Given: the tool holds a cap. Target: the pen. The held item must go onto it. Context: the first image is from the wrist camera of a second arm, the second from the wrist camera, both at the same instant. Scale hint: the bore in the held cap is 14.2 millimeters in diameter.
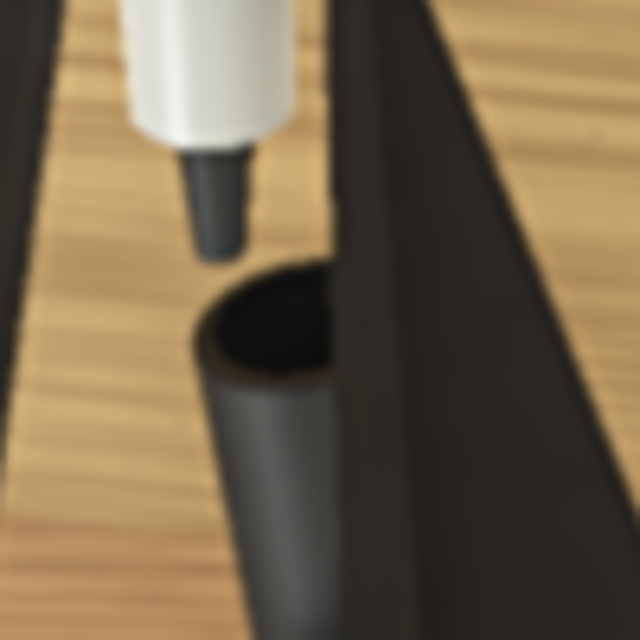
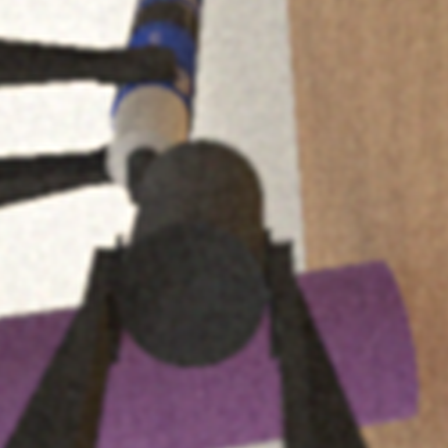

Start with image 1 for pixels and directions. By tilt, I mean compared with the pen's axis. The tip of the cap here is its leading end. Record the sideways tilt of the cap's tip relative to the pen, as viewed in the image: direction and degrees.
Left, 8°
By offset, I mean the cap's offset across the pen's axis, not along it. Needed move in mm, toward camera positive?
9.8 mm
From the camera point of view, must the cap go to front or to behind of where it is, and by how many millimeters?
To front, 9.8 mm
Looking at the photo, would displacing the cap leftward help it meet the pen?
Yes
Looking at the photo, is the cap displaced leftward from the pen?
No
